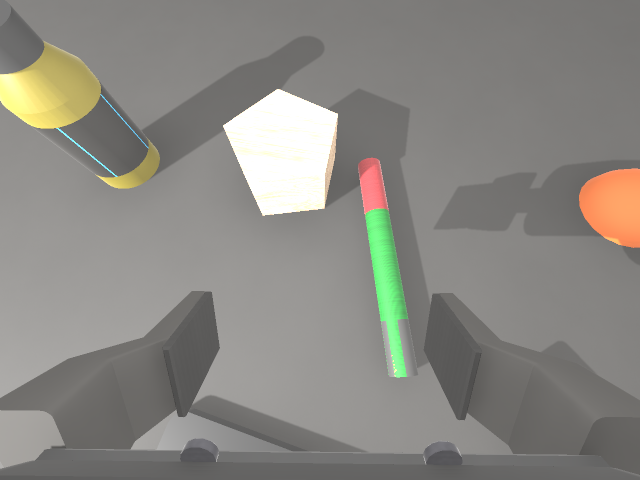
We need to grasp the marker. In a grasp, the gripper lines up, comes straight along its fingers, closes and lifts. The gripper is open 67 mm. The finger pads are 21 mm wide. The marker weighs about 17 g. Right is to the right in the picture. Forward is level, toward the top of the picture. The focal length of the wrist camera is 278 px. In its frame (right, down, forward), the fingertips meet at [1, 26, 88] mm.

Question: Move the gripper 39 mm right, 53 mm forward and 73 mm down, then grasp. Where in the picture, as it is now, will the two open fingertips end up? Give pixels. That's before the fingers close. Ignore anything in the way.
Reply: [329, 242] and [436, 243]

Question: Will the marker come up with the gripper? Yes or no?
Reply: Yes

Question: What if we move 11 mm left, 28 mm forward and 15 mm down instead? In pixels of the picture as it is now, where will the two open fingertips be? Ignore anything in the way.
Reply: [210, 252] and [377, 253]

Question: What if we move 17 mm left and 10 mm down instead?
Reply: [179, 322] and [369, 324]

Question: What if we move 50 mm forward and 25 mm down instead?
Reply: [250, 213] and [394, 214]

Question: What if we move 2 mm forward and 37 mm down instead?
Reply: [246, 323] and [397, 324]

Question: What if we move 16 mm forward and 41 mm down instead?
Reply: [251, 293] and [392, 294]

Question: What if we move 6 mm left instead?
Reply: [197, 320] and [408, 322]

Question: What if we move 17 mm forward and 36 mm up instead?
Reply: [168, 224] and [476, 226]

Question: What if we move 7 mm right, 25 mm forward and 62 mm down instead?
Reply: [273, 282] and [394, 283]
